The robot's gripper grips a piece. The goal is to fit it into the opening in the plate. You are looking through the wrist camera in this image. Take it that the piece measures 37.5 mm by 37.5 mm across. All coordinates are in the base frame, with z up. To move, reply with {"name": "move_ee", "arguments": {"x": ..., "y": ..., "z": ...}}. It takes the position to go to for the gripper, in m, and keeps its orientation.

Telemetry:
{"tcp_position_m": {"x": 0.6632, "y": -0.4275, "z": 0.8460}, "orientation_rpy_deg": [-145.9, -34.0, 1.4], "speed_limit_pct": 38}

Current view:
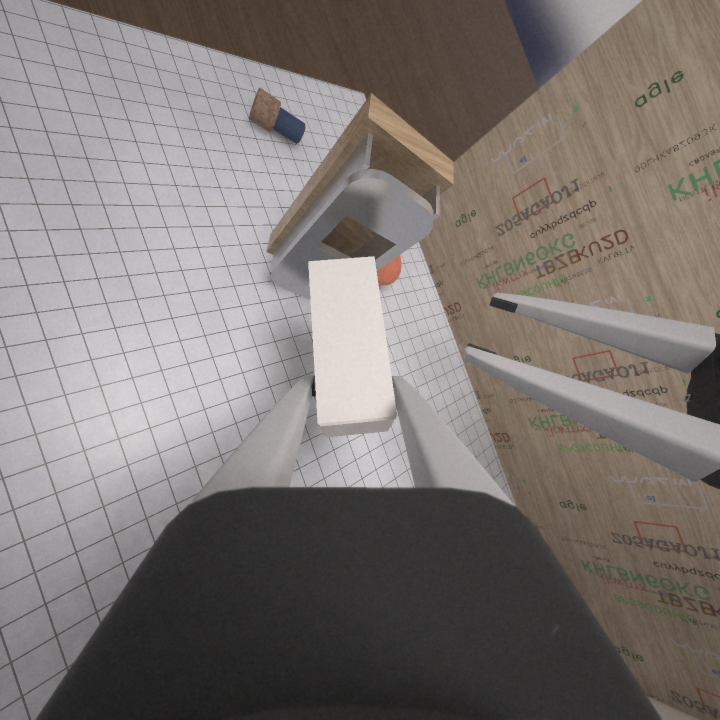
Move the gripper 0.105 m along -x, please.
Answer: {"name": "move_ee", "arguments": {"x": 0.5582, "y": -0.4275, "z": 0.8460}}
